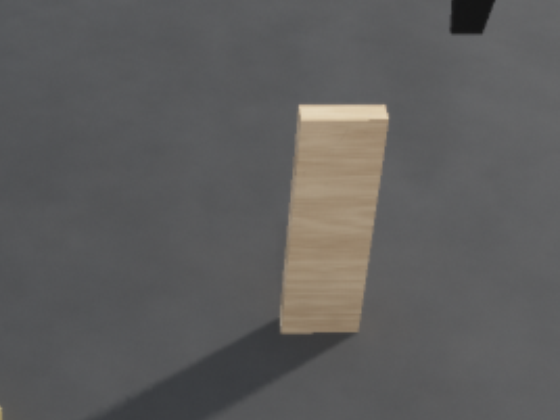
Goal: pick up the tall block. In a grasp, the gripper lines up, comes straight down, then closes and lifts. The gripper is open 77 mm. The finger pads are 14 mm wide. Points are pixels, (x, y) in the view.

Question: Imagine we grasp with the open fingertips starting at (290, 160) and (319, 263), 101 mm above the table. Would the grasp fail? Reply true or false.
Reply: true
